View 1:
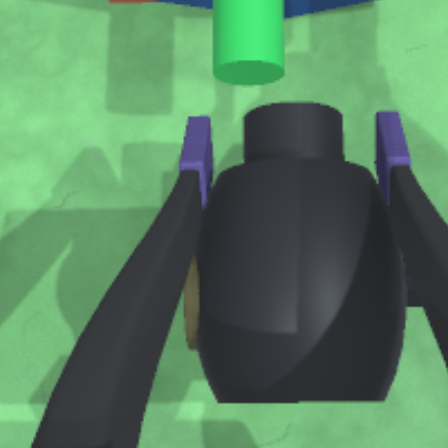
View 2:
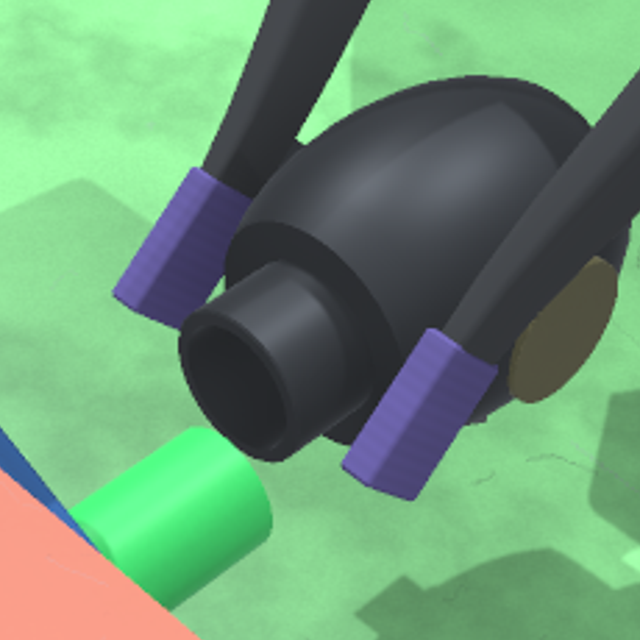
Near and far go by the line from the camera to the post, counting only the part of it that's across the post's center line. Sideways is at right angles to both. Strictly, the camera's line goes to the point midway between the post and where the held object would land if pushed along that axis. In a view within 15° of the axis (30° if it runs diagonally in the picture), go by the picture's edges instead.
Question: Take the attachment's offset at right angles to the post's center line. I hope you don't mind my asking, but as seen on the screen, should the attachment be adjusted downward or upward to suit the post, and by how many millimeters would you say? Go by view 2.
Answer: Downward, 9 mm
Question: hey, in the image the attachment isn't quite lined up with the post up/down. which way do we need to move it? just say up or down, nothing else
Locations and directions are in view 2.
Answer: down
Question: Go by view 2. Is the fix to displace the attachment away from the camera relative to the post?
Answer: No
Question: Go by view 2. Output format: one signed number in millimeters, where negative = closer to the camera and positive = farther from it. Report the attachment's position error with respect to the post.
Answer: 4
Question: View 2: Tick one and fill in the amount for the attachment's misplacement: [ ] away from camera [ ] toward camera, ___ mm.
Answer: Away from camera, 4 mm
